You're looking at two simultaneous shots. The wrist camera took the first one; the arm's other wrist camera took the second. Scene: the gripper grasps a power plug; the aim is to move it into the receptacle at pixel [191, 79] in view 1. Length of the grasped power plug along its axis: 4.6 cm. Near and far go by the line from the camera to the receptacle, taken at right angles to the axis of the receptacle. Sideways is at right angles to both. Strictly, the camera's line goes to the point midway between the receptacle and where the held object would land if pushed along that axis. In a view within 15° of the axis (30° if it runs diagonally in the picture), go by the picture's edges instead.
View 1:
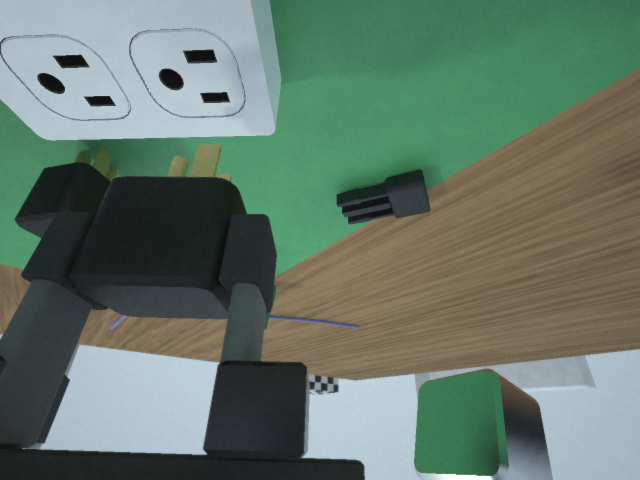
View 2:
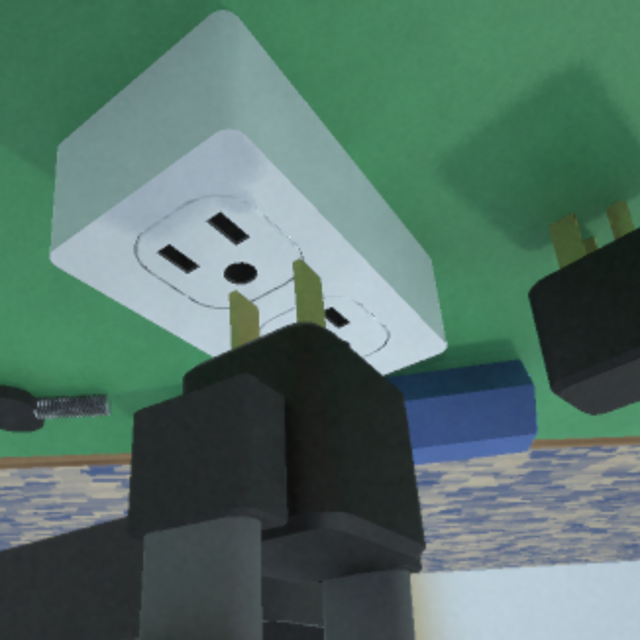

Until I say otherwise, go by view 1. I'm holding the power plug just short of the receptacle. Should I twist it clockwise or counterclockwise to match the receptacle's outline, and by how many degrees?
Counterclockwise, 2 degrees.
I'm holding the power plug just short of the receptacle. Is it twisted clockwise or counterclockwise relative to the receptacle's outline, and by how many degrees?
Clockwise, 2 degrees.
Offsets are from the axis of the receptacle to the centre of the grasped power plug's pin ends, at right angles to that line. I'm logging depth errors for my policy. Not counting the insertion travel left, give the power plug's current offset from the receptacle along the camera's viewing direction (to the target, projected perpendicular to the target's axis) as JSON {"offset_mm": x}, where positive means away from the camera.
{"offset_mm": 13.0}
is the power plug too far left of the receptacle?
no
